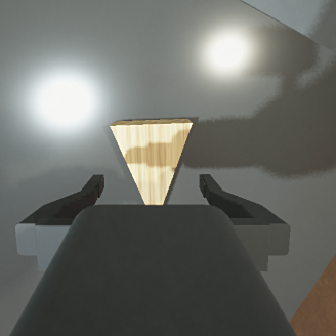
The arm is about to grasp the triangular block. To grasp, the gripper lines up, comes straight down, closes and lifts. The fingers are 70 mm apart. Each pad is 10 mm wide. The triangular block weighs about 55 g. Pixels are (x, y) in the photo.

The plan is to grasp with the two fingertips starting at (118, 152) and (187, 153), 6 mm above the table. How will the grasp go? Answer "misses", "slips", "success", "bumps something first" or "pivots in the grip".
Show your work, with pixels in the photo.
Way in: clear.
The fingers overlap it by 18 mm from their tips.
Width at the pads: 53 mm
Once gripped, the pads press on it about 20° from head-on.
Weight: about 55 g
Center of mass: (152, 155), 0 mm horizontally from the middle of where it's gripped
The pads can hold that.
Answer: success
